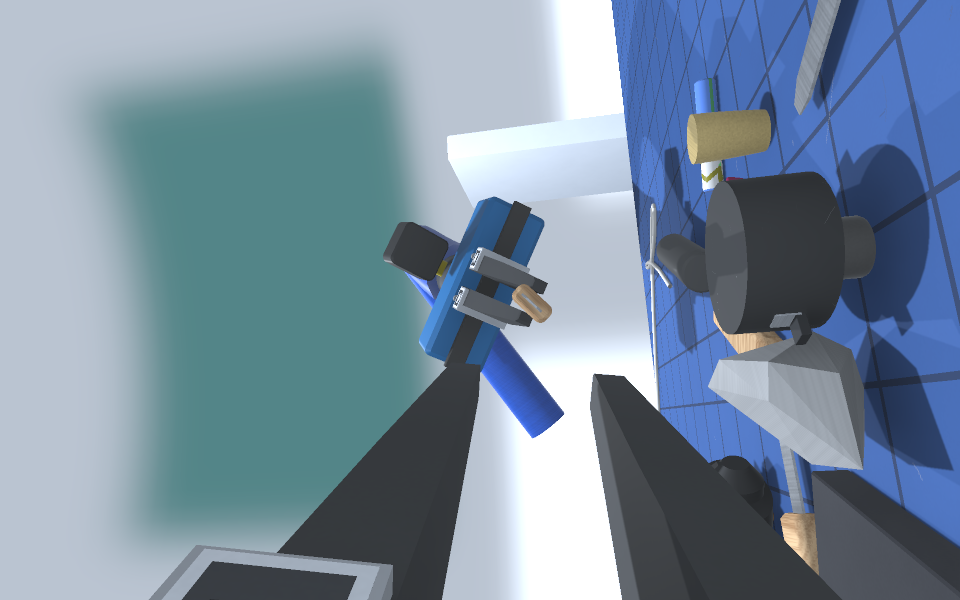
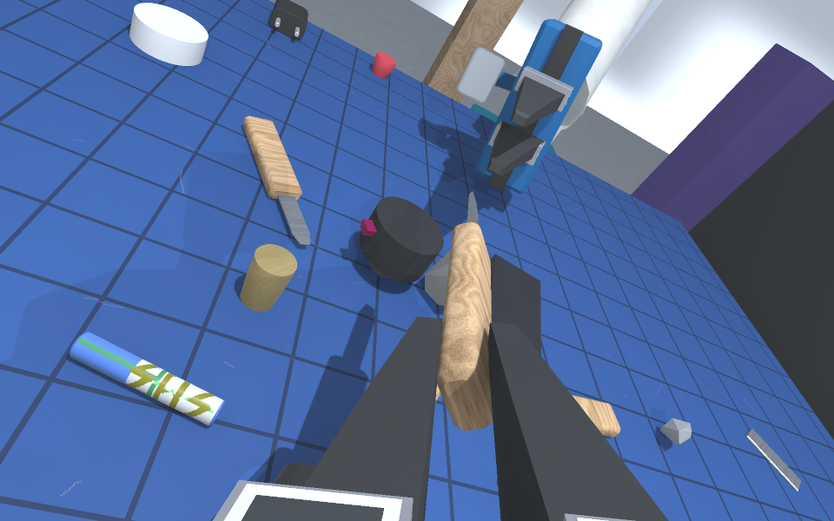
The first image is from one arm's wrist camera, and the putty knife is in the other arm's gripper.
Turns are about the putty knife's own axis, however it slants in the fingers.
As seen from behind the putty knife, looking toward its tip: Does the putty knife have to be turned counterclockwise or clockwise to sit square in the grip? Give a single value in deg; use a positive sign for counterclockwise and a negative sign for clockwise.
-19
